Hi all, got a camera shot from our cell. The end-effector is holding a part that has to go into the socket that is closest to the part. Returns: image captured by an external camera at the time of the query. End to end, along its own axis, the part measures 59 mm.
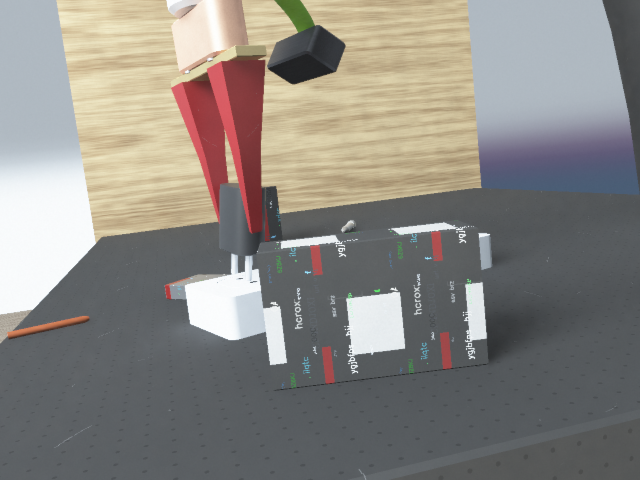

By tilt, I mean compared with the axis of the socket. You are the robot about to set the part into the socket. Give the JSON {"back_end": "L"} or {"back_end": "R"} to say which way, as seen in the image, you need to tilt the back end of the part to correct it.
{"back_end": "L"}
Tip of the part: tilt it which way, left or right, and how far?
8° to the right
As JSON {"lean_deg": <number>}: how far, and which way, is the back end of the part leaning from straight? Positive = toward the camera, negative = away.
{"lean_deg": 4}
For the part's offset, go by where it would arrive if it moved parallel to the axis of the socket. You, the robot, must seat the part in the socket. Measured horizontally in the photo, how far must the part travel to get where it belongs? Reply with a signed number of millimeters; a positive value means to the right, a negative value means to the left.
+2.9 mm
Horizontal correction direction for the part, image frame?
right
